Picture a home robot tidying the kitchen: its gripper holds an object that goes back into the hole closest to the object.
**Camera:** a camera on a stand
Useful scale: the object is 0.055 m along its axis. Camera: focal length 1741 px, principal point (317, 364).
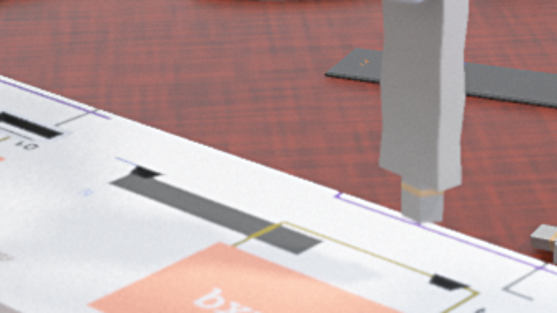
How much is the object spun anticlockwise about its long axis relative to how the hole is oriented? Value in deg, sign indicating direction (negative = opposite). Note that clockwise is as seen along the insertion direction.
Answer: -9
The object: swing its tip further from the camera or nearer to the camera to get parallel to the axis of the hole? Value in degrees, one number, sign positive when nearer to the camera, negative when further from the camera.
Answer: -1
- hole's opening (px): (446, 283)
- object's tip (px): (418, 217)
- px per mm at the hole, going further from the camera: 3.6
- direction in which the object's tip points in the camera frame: [0.00, 0.87, 0.49]
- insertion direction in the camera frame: [0.01, 0.87, 0.49]
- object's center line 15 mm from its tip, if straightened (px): (420, 102)
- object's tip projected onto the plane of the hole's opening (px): (417, 279)
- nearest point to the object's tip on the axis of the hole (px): (447, 220)
